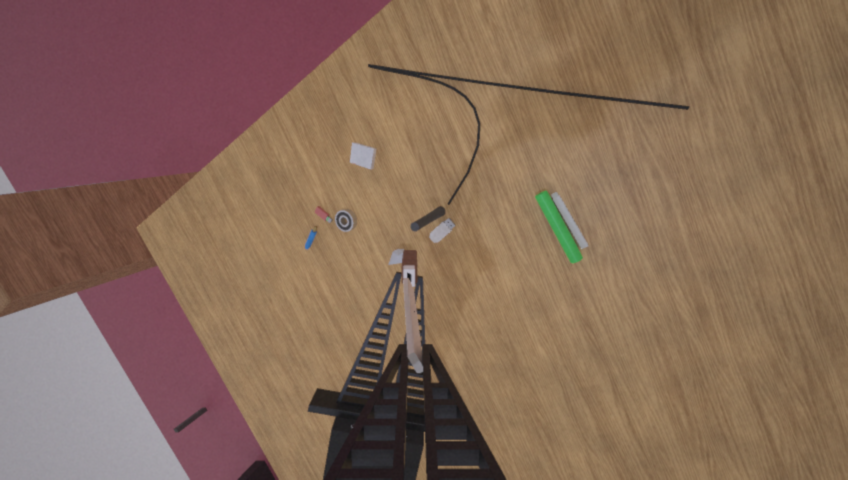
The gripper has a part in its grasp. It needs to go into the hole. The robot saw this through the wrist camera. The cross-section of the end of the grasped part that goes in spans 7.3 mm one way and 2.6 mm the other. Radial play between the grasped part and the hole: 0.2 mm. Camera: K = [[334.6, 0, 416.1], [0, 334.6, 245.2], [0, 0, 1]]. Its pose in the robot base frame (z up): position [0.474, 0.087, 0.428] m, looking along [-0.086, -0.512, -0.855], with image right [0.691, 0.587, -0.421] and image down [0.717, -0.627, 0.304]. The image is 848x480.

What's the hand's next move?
Swing the part's back end 4° left, pivoting on its leading end. Roll it 26° clockwise, as seen from its back end. Shift the part 1 mm right and 6 mm to the far side. Then push it straight in.

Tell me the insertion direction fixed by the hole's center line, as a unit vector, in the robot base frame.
[-0.29, -0.32, -0.90]

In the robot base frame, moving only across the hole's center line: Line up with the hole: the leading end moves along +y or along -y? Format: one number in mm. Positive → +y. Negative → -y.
-4

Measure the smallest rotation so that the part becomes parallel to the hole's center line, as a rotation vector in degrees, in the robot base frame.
[2, -3, 0]
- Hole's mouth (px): (409,278)
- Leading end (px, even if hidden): (408,281)
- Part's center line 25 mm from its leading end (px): (410,300)
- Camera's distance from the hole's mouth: 21.5 cm
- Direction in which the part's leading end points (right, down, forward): [-0.06, -0.29, 0.95]
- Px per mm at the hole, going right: 1.6
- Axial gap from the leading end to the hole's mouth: 20 mm
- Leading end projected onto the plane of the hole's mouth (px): (408,269)
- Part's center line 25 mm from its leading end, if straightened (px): (407,300)
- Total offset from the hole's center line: 6 mm
